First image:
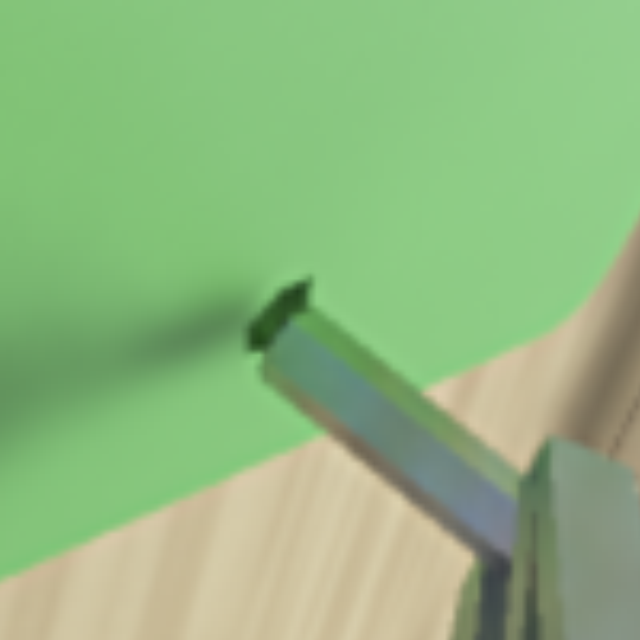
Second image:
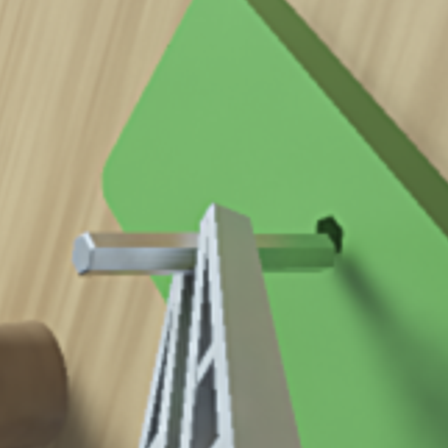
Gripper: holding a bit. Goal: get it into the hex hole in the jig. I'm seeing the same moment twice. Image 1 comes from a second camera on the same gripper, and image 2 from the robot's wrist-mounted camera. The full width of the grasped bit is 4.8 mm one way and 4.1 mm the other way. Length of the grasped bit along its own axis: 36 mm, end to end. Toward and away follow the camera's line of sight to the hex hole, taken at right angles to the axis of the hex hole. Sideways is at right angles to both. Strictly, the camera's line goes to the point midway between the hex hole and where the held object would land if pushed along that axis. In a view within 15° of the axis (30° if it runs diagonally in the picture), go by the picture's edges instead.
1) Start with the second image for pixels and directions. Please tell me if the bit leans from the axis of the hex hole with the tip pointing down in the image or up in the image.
down

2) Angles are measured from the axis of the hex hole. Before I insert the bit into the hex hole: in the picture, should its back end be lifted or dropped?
Dropped

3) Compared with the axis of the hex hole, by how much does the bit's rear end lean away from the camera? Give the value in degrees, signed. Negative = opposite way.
4

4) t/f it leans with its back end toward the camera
false

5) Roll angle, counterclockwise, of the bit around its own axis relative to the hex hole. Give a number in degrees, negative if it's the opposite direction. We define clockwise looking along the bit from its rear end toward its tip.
1

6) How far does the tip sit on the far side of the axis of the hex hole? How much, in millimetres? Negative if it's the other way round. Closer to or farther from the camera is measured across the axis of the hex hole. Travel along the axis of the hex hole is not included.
-0.9

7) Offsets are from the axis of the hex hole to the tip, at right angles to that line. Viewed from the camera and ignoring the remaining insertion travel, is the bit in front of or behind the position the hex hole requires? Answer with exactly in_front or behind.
in_front
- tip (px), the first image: (283, 339)
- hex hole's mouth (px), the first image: (279, 316)
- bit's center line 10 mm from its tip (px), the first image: (426, 455)
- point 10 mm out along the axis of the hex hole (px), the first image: (409, 435)
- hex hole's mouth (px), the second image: (328, 236)
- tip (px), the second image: (325, 253)
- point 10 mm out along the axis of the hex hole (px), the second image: (272, 240)
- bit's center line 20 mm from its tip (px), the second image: (197, 253)
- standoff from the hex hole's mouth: 1.9 mm
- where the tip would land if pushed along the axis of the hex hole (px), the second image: (335, 252)
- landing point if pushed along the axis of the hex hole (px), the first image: (259, 317)

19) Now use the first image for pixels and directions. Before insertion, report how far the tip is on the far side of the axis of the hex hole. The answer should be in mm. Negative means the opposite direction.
-2.1

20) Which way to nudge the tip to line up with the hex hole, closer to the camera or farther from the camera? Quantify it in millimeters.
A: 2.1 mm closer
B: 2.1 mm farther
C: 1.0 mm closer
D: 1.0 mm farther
B

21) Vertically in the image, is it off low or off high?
Low
